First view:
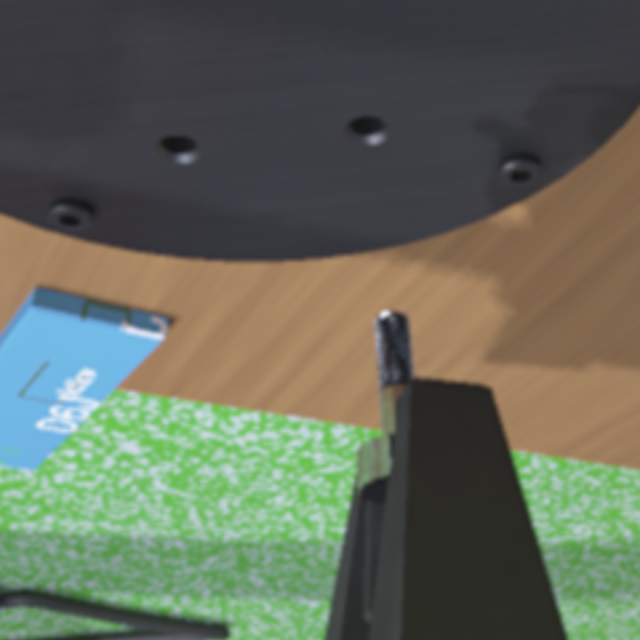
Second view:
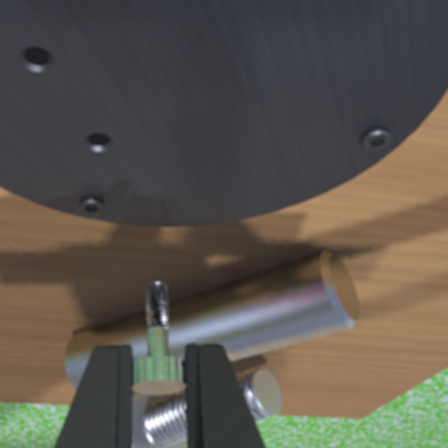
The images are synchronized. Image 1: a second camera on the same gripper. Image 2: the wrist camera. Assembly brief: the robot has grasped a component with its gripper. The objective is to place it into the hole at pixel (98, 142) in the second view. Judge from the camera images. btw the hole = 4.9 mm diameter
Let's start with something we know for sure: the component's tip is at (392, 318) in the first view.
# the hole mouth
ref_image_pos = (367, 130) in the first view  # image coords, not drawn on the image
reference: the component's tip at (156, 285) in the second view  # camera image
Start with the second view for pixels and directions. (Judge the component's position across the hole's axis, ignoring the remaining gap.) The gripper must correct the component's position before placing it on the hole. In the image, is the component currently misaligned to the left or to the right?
To the right
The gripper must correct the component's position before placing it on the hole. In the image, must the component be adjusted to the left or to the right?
To the left
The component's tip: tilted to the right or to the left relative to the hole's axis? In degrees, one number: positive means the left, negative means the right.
1
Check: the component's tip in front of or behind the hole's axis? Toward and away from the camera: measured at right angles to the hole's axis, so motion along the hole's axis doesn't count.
In front
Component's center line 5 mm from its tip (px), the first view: (395, 360)
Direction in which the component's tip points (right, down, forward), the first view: [-0.10, -0.77, 0.62]
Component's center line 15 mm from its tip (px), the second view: (158, 365)
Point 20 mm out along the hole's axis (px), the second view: (93, 217)
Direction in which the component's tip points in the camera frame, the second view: [-0.04, -0.82, 0.57]
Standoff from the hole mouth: 36.2 mm
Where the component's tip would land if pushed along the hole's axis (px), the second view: (155, 139)
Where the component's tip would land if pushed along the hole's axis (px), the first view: (383, 70)
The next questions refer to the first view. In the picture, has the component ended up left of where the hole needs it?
No
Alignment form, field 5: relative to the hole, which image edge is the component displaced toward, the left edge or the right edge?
Right edge
